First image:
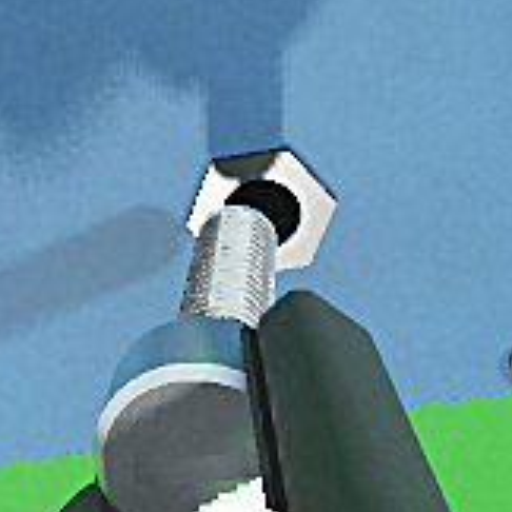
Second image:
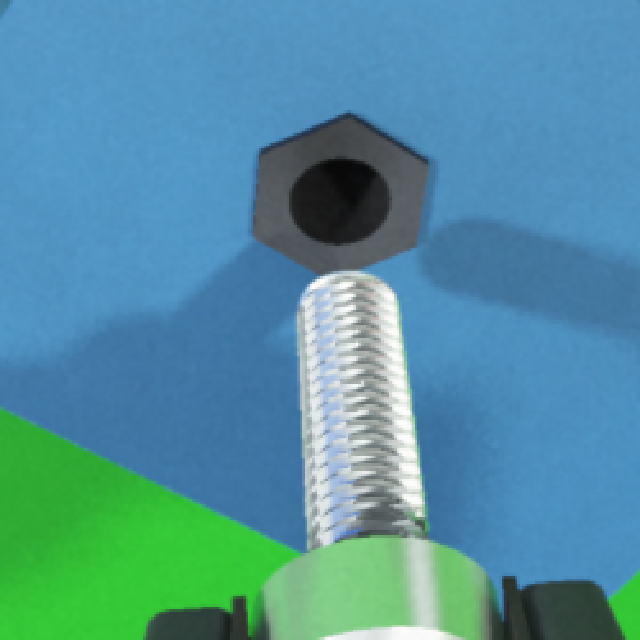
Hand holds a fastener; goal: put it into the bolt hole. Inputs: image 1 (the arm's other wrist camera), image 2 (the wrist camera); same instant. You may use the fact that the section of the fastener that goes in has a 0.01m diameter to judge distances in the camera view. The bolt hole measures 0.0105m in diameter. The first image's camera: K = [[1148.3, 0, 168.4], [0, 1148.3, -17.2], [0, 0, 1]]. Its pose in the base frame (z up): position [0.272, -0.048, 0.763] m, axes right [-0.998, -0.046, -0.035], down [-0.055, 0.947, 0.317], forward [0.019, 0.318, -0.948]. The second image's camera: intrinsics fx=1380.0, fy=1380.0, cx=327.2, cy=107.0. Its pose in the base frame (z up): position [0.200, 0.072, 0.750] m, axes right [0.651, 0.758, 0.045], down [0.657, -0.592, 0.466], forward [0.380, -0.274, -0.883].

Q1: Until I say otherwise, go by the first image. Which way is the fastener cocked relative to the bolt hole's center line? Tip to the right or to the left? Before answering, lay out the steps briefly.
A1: Tip at (237, 241)
30 mm back along its center line: (214, 383)
If it were straight, that would be at (244, 407)
The difference has a component of 27.8 px to the left
At about 10.47 px/mm, that's 27.8 / 10.47 = 2.7 mm
Its back end leans asin(2.7 / 30) = 5° that way, so its tip points to the right
=> Right
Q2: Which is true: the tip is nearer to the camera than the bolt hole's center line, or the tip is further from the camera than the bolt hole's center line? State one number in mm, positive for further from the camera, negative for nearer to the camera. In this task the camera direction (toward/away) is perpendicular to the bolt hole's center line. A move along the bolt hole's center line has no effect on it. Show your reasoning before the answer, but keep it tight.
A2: The first image: tip at (237, 241), bolt hole at (261, 214)
The second image: tip at (347, 306), bolt hole at (339, 202)
Let g be the gap along the axis, d the offset away from the first image's camera, and s the offset to the right in the first image
s ≈ -3.2 mm
In the first image it looks 2.9 mm out along the axis: 0.5 g + 0.87 d + 0.02 s = 2.9
In the second image it looks 10.0 mm out along the axis: 0.53 g - 0.57 d - 0.63 s = 10.0
Solving: g = 11.6 mm, d = -3.2 mm
=> -3.2
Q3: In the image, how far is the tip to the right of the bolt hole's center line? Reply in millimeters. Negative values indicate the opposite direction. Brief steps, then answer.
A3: Tip at (237, 241), bolt hole at (261, 214)
Gap along the axis ≈ 11.6 mm
Pushed straight in, it lands at (235, 193)
Its miss has a component of 24.4 px to the left
Scale that way ≈ 7.68 px/mm
Offset = 24.4 / 7.68 = 3.2 mm
=> -3.2
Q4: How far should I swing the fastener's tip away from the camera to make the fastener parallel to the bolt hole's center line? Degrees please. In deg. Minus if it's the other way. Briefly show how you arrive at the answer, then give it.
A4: If it were straight, the fastener would be seen about 31° from end-on
It's seen about 27° from end-on
Its back end leans 31 - 27 = 4° nearer to the camera, so its tip points further from the camera
=> -4
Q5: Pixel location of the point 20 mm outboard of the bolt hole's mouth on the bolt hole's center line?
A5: (268, 303)
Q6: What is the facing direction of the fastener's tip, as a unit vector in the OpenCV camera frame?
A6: [0.13, -0.24, 0.96]
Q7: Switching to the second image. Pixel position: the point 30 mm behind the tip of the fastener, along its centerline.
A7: (371, 569)
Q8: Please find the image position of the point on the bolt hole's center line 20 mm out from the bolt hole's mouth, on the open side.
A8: (351, 319)
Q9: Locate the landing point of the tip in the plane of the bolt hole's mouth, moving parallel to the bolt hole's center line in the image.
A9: (341, 239)
